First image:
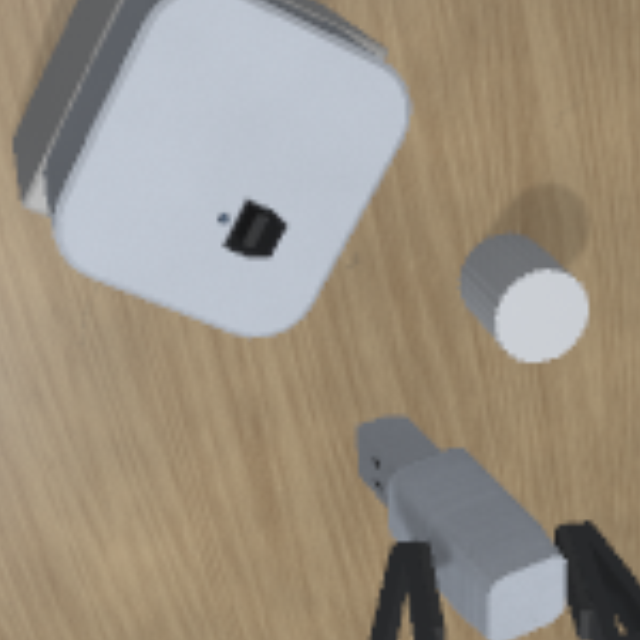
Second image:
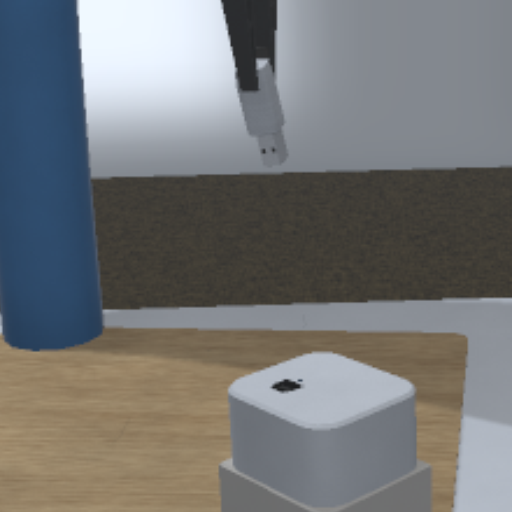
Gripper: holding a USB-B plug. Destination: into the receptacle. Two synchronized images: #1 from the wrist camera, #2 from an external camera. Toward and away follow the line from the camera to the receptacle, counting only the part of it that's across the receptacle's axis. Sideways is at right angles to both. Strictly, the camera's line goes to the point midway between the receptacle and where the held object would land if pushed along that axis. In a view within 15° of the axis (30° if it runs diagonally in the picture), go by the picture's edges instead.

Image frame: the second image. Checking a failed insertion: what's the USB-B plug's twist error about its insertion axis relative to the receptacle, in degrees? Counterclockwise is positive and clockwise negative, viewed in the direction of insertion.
35°
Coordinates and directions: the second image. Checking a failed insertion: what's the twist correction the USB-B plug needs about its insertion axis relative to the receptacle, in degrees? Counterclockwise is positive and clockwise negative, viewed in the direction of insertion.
-35°
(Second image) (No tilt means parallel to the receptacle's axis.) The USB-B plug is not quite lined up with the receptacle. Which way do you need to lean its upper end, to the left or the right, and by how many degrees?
To the right, 10°
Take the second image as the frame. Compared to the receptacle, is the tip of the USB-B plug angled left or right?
Right.
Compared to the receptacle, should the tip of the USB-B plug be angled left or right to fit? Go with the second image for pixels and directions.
Left.
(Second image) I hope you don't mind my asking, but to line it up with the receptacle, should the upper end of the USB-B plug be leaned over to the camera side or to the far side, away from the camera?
Far side
